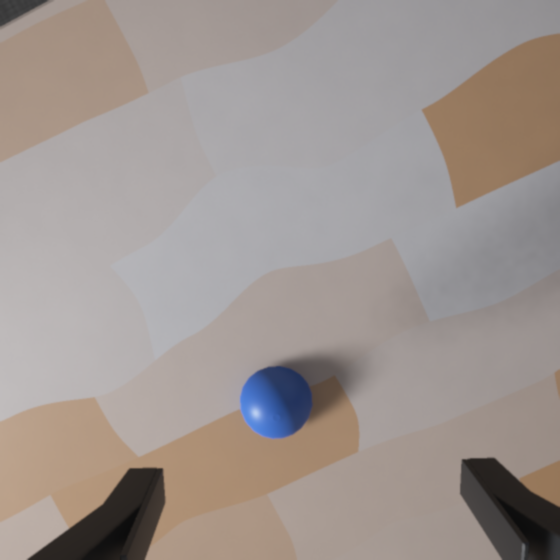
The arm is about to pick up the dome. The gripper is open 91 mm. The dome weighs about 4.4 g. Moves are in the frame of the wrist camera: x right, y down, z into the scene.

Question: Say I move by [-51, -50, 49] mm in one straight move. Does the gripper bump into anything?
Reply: Yes

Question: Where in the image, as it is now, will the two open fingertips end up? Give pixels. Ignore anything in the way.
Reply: [73, 311] and [291, 305]

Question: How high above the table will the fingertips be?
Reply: -6 mm
